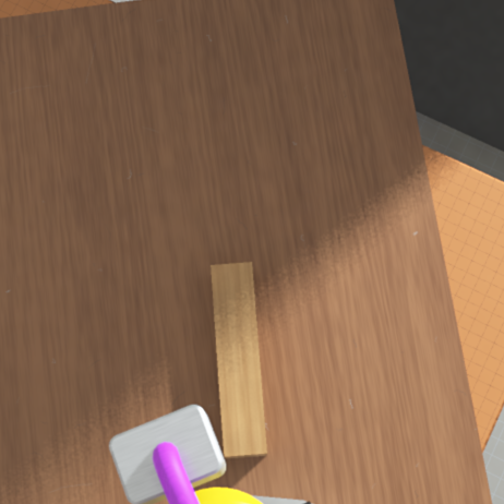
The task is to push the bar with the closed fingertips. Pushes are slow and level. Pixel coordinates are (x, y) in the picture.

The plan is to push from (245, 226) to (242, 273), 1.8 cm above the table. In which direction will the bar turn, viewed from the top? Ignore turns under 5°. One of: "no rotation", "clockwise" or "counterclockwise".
no rotation
